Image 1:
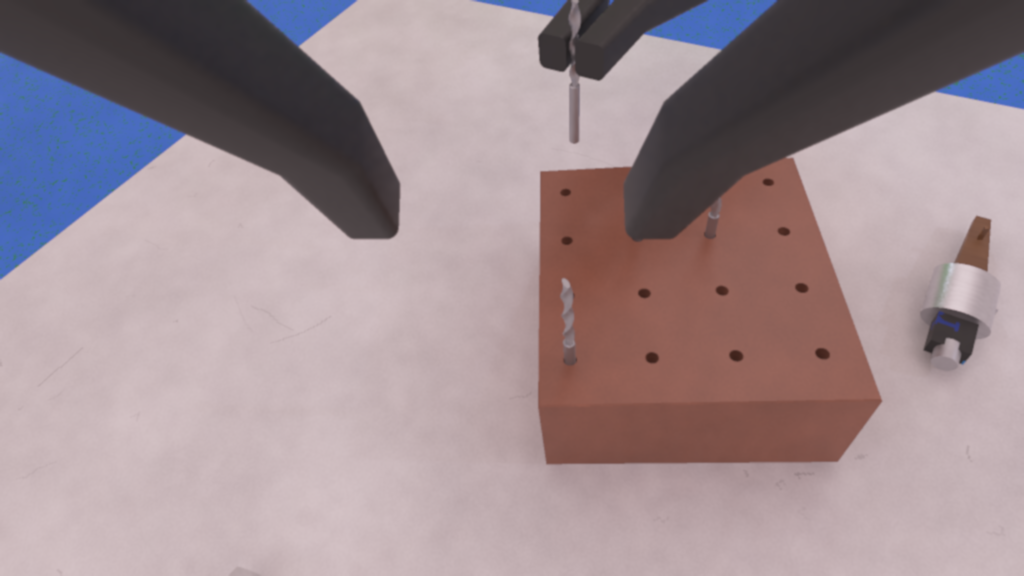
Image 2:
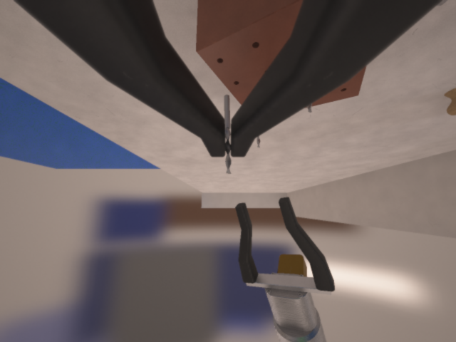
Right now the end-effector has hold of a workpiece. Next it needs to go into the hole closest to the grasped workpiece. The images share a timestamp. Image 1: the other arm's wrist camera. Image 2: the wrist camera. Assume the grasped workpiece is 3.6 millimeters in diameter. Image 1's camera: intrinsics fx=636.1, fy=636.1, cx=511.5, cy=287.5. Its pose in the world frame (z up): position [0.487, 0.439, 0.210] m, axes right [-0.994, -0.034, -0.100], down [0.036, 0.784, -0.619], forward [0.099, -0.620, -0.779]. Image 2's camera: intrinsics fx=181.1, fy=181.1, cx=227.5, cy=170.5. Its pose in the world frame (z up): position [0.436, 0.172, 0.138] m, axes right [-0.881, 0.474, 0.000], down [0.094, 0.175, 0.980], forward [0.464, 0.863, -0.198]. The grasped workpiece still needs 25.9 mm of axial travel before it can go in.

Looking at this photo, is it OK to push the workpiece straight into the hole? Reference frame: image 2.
No. Shift the workpiece 4.4 mm to the left. Then slide it straight in.
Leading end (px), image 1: (574, 141)
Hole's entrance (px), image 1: (565, 192)
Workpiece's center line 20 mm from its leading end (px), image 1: (574, 91)
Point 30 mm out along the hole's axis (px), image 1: (562, 128)
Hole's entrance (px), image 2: (220, 60)
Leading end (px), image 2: (226, 95)
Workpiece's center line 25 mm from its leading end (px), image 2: (227, 132)
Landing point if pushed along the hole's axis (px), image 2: (226, 60)
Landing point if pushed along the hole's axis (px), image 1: (575, 196)
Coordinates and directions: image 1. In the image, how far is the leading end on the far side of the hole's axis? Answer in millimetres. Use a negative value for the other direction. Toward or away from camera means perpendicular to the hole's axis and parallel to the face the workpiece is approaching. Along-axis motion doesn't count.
-2.2
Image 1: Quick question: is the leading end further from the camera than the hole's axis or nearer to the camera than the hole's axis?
Nearer
